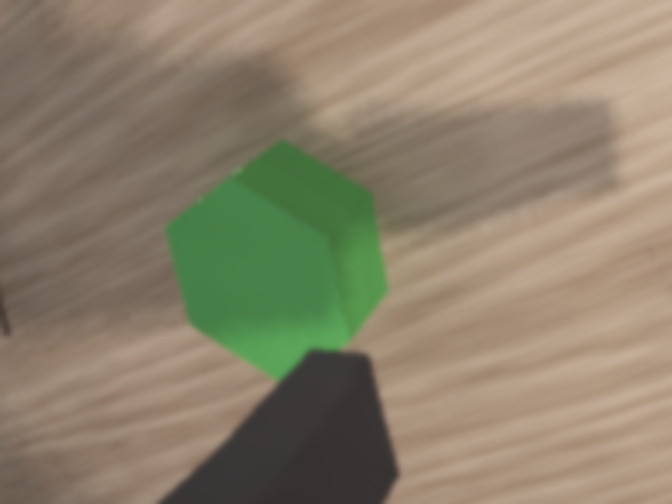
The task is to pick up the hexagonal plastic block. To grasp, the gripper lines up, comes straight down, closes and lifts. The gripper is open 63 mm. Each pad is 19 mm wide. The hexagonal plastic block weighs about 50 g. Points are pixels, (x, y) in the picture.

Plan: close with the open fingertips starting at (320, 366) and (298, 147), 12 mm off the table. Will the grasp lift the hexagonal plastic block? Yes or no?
Yes
